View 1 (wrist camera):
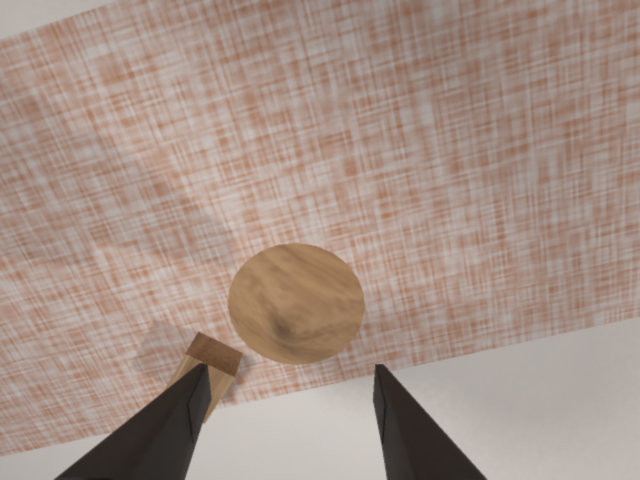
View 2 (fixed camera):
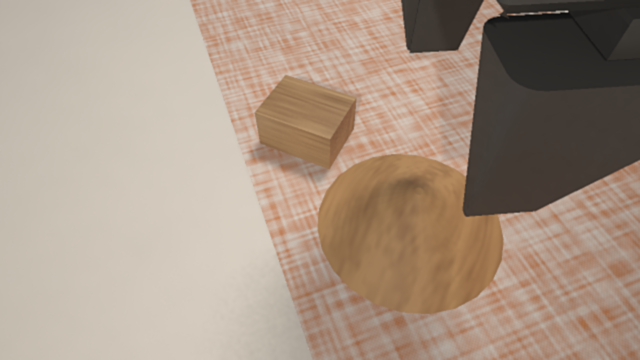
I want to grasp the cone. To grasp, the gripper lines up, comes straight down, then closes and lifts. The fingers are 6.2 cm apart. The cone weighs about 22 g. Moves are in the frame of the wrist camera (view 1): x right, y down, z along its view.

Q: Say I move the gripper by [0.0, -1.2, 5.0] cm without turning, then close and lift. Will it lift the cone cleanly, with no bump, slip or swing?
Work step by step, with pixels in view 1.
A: Open fingertips: [240, 319] and [359, 320]
Their height above the table: 1.2 cm
Way in: clear.
The fingers overlap it by 1.1 cm from their tips.
They meet a corner or a slope.
That's too steep for friction to hold.
Answer: No

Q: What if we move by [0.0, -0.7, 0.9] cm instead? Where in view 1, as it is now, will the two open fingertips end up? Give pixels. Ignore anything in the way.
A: [216, 356] and [370, 356]

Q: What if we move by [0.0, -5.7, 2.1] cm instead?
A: [225, 232] and [366, 232]

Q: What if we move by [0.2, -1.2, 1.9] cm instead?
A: [228, 335] and [371, 335]

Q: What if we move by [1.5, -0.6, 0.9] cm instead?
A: [252, 356] and [406, 357]

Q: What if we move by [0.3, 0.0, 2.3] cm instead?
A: [232, 360] and [372, 361]

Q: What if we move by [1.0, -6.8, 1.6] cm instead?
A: [246, 207] and [392, 207]

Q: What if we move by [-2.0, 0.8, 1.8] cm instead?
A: [175, 383] and [320, 383]

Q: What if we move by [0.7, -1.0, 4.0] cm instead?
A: [250, 328] and [376, 329]
